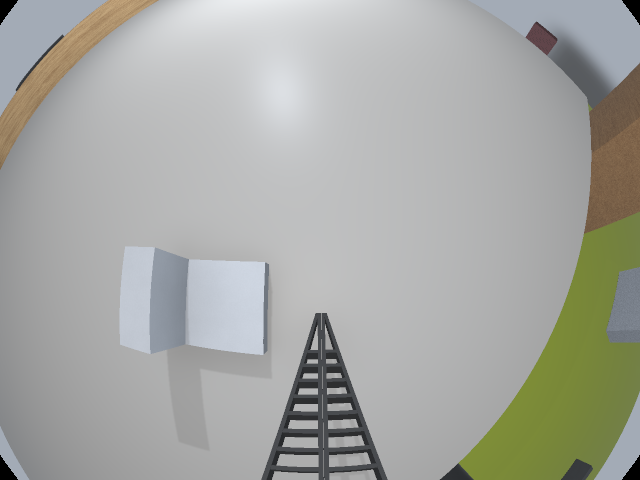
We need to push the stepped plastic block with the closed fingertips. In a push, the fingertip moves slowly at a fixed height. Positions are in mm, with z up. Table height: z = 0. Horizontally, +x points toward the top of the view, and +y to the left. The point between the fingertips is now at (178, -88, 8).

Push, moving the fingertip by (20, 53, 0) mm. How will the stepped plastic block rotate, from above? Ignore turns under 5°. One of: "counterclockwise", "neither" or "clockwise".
counterclockwise

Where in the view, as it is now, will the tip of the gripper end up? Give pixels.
(238, 282)

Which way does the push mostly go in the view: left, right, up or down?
left
